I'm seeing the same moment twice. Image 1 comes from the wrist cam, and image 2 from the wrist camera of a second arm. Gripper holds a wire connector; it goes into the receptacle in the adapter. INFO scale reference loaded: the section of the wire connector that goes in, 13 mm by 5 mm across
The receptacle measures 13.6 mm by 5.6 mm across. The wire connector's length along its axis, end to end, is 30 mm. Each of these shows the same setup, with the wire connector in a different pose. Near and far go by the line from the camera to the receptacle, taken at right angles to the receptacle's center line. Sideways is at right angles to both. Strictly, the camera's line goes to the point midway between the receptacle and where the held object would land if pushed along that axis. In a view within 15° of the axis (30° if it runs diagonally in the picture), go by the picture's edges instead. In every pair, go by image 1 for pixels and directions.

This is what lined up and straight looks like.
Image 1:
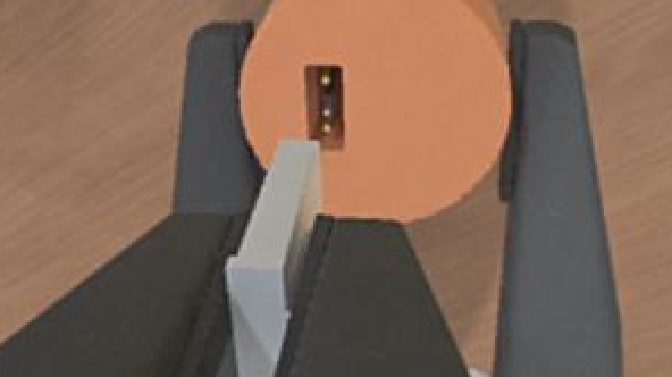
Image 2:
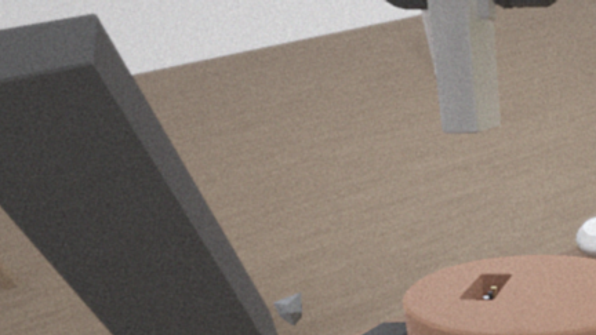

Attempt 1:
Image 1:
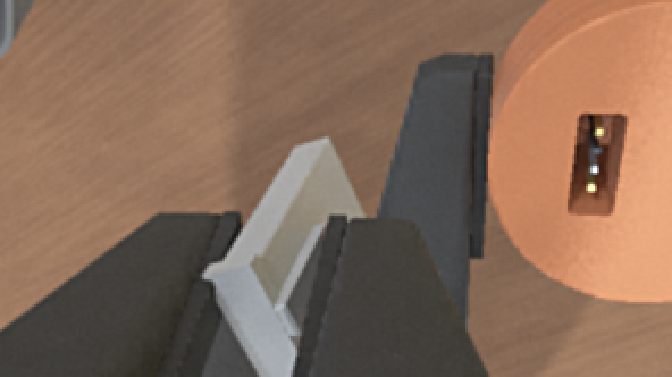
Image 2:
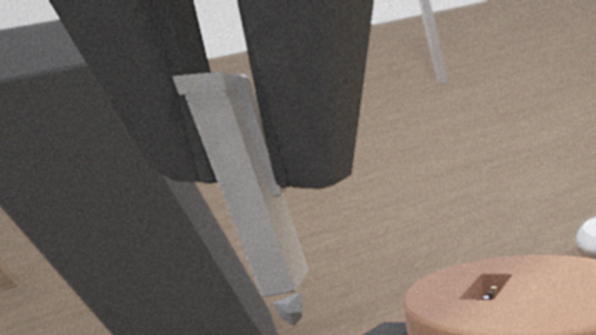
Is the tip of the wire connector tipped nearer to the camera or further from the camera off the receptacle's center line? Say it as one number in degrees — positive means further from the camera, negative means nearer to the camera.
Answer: -1
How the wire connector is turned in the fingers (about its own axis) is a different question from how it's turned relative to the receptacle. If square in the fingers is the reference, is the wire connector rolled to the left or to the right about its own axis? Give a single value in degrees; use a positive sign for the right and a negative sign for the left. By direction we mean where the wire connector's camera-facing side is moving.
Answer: -22
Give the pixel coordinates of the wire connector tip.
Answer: (332, 186)
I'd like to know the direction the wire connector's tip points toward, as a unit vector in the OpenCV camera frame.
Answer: [0.24, -0.57, 0.78]
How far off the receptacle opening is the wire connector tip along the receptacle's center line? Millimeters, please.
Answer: 0.7 mm

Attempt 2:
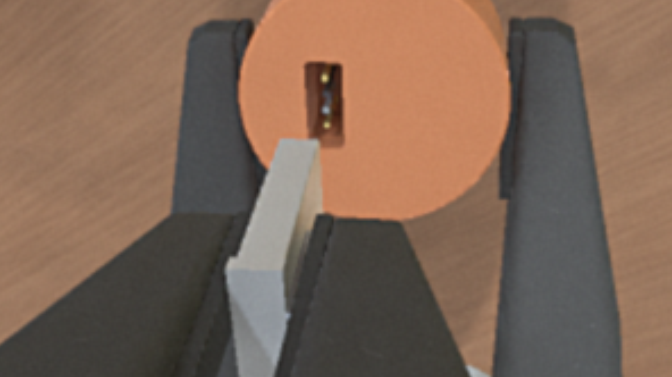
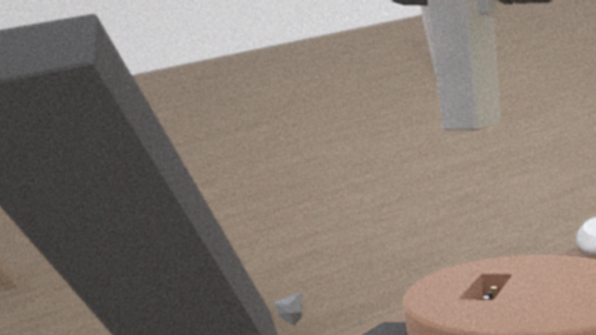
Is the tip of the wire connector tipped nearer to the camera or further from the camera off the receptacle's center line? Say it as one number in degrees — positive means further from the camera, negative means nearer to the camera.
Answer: 0
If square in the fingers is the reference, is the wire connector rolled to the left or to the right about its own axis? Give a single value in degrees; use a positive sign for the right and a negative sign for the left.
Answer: 0
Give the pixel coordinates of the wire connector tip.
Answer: (302, 184)
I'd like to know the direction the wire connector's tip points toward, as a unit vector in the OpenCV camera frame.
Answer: [0.11, -0.58, 0.81]
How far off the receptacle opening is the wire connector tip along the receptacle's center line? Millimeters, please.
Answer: 23.6 mm

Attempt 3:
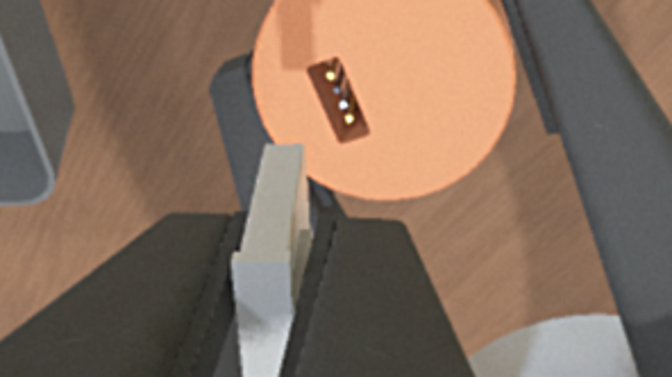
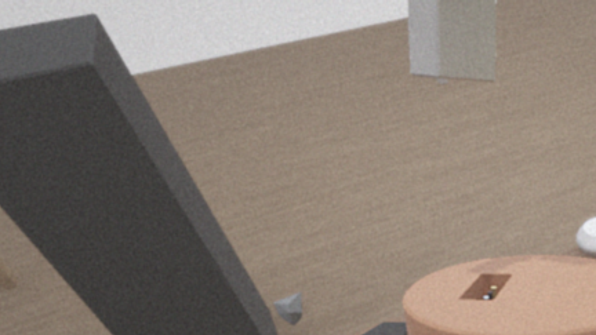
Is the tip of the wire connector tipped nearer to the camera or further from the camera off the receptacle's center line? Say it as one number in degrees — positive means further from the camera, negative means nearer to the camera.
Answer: 4
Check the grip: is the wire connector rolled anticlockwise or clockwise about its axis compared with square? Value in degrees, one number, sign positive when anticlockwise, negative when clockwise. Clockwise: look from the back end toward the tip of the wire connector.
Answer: 0
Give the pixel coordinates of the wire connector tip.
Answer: (288, 190)
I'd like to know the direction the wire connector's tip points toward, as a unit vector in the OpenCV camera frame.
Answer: [0.03, -0.54, 0.84]
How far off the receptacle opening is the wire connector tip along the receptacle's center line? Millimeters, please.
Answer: 29.7 mm

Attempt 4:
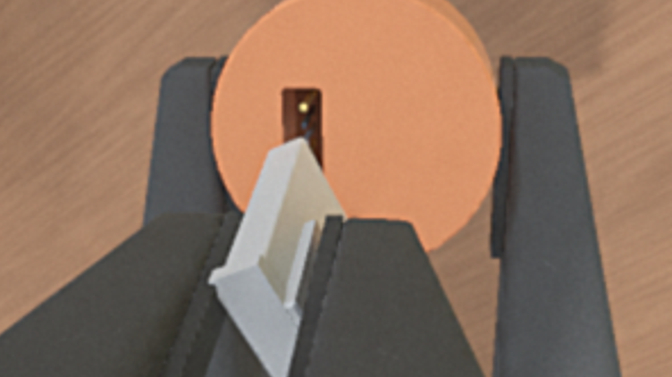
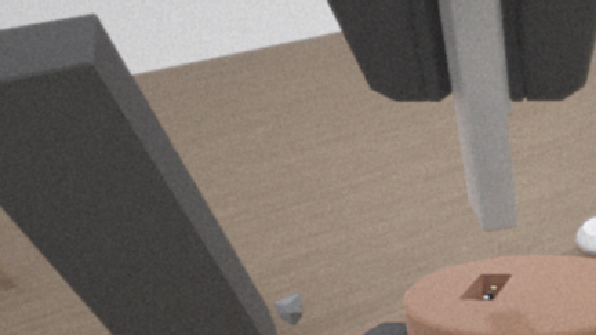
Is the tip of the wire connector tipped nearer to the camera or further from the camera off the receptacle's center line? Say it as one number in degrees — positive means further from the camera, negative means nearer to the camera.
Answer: -9
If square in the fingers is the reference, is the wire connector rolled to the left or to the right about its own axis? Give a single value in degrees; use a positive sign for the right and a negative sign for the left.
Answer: -25
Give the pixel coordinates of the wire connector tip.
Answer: (309, 186)
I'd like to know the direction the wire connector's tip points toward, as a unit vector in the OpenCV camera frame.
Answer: [0.11, -0.57, 0.81]
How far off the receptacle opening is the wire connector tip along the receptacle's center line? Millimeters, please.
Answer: 12.1 mm

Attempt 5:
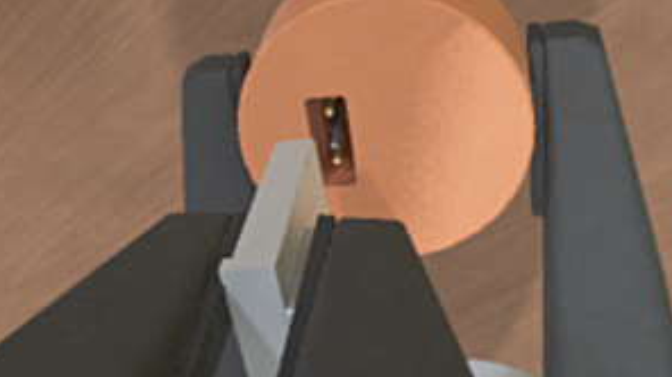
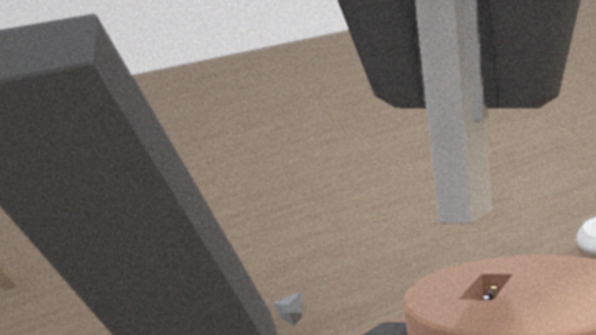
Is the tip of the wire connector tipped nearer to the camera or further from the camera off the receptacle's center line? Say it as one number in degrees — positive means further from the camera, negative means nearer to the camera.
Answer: 2
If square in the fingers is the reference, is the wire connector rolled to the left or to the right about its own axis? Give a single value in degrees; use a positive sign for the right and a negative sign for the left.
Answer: -8
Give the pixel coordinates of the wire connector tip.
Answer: (304, 185)
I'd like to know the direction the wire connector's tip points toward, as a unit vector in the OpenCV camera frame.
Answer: [0.11, -0.57, 0.81]
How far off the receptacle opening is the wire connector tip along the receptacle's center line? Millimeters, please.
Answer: 10.9 mm
